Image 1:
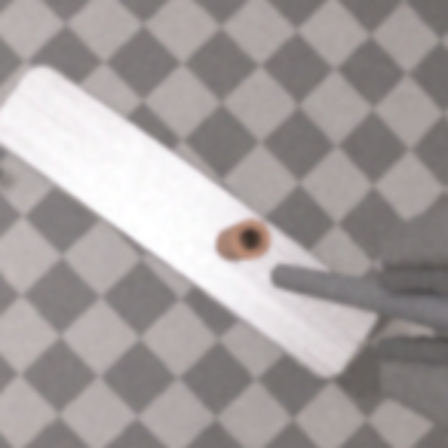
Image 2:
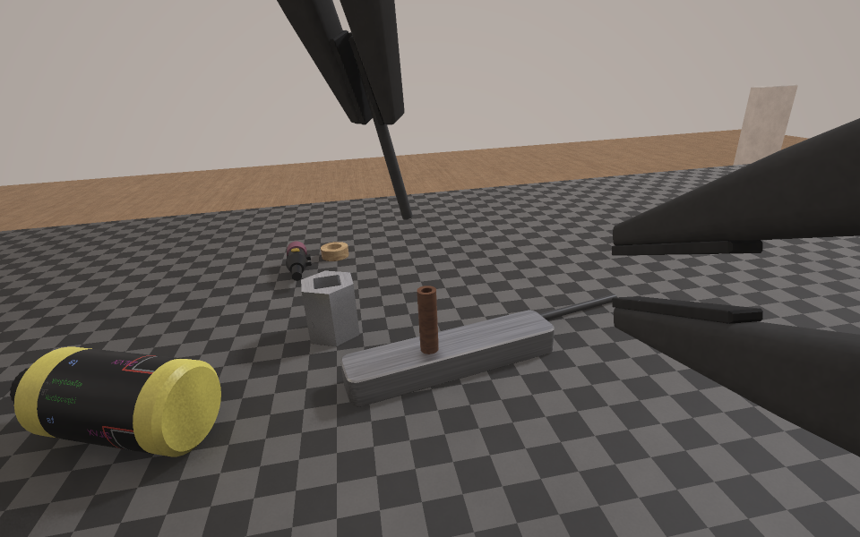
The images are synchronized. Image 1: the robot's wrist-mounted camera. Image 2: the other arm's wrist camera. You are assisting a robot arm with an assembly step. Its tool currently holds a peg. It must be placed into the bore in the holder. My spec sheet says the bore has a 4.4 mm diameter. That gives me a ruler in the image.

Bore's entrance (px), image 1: (251,239)
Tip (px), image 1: (281,276)
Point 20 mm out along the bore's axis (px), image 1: (269,234)
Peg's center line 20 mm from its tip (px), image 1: (338,288)
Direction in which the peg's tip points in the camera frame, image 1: [-0.13, -0.11, 0.99]
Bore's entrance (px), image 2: (426,290)
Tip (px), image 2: (407,217)
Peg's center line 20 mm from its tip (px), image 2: (393,168)
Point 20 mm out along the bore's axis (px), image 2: (424,244)
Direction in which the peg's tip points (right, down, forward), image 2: [0.23, 0.82, 0.52]
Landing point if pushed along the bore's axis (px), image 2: (412,286)
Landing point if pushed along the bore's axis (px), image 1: (252,276)
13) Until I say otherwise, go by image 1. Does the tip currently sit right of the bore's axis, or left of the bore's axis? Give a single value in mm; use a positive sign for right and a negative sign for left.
0
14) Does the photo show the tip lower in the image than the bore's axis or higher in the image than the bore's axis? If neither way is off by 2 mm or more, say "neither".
Lower
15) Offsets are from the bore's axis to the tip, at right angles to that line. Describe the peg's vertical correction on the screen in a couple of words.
Move it up
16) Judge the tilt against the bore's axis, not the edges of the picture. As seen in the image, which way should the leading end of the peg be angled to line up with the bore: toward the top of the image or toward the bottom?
bottom
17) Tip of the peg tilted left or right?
Left
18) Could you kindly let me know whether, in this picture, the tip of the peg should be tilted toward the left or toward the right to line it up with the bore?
The tip should be tilted toward the right.
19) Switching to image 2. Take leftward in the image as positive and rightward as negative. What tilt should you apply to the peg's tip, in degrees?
11°
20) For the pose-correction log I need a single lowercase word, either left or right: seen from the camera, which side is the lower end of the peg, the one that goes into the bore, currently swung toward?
right
